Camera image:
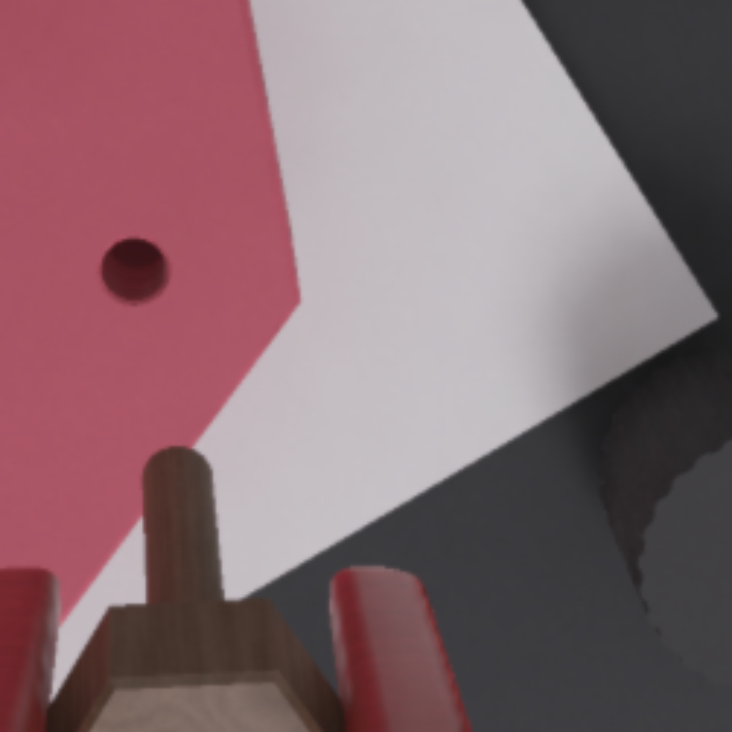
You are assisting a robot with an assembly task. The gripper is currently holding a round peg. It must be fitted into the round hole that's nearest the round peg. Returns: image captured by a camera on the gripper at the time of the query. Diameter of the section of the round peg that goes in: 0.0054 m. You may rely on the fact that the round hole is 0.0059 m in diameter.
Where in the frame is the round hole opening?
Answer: (133, 270)

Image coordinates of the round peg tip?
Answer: (177, 477)

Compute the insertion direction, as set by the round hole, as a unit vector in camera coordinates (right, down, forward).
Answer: [0.00, -0.22, 0.97]

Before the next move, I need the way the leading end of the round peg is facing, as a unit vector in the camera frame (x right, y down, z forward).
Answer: [-0.04, -0.31, 0.95]

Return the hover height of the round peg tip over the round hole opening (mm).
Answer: 30.2

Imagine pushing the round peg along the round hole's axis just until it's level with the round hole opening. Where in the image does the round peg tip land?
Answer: (180, 335)

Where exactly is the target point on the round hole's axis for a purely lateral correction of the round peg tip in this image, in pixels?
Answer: (122, 402)

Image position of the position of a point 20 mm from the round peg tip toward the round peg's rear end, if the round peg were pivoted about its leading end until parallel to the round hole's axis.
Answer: (175, 603)

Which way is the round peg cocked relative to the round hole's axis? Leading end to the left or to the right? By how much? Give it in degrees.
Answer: 3 degrees left

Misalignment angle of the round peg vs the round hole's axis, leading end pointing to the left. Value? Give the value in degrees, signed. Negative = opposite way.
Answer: +3

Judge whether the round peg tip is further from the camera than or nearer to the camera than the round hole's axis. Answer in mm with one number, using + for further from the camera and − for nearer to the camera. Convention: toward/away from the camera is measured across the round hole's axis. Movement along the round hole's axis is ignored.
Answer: +5.9

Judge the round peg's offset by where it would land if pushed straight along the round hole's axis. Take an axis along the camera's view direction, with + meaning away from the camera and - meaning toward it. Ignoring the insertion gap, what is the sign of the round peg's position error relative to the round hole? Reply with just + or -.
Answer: +

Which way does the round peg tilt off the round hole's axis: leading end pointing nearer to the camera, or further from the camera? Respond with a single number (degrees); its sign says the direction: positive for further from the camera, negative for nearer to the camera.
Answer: -5

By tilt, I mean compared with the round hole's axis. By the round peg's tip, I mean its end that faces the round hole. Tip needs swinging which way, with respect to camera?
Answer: Away from the camera.
